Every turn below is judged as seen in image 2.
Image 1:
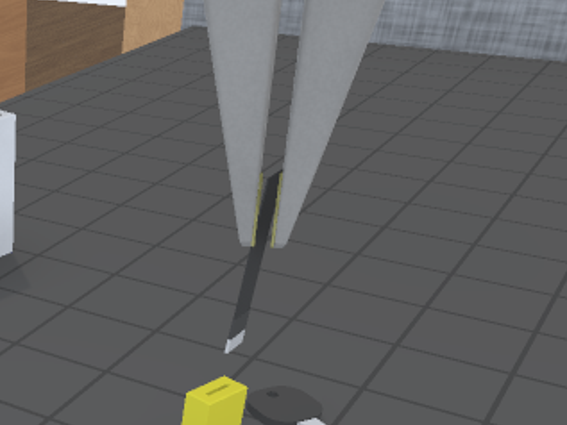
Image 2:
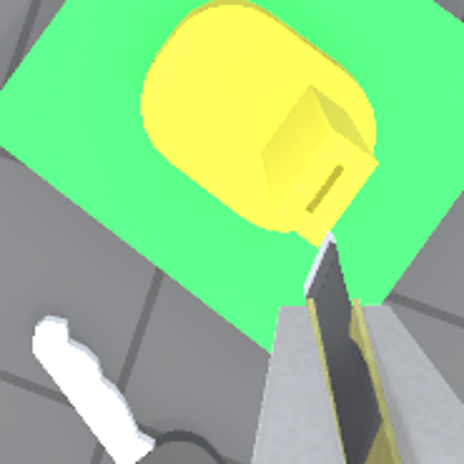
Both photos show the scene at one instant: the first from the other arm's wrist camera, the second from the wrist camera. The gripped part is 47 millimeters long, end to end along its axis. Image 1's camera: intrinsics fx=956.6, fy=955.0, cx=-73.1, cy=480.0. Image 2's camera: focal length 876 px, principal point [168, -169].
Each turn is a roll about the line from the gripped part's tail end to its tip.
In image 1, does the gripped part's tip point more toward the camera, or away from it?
Away
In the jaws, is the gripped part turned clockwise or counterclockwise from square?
Clockwise
